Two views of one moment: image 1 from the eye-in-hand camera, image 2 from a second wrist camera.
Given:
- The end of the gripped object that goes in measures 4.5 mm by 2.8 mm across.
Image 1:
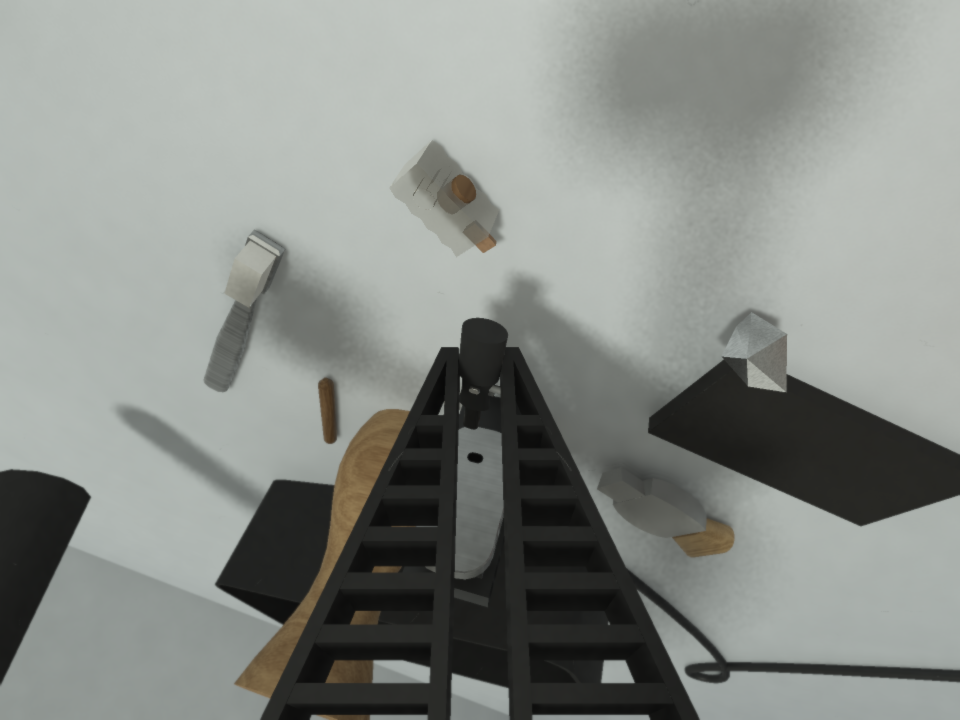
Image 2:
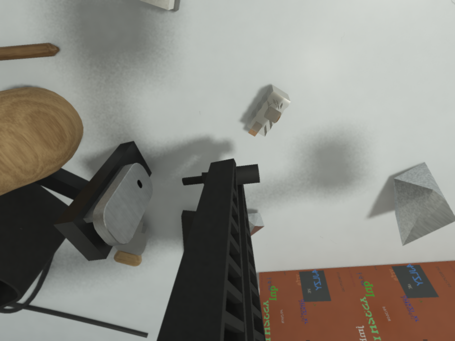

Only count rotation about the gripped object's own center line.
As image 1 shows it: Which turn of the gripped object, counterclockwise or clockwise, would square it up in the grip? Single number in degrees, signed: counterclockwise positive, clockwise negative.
17
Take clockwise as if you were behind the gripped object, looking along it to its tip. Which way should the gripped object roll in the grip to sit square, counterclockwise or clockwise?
Counterclockwise
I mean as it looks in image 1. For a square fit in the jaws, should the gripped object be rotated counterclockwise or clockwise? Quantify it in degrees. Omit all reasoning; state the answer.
Counterclockwise, 17°
